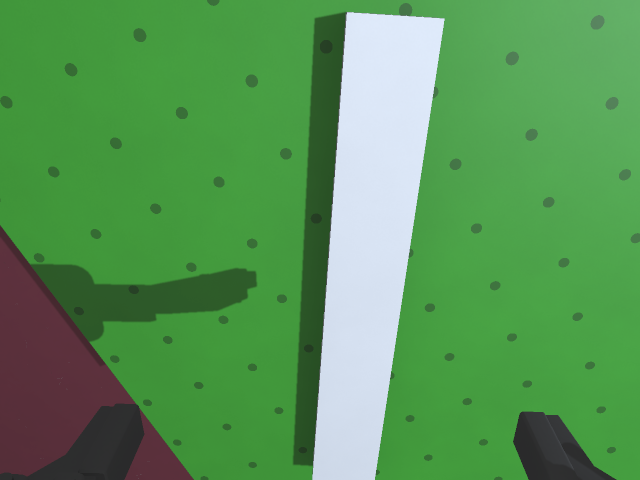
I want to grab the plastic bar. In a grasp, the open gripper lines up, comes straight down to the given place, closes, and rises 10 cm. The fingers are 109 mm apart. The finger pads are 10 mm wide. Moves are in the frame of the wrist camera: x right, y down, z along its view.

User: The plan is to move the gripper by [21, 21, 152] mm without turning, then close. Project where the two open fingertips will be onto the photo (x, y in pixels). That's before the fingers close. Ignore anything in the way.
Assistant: [268, 362] and [450, 365]

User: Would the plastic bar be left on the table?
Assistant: No
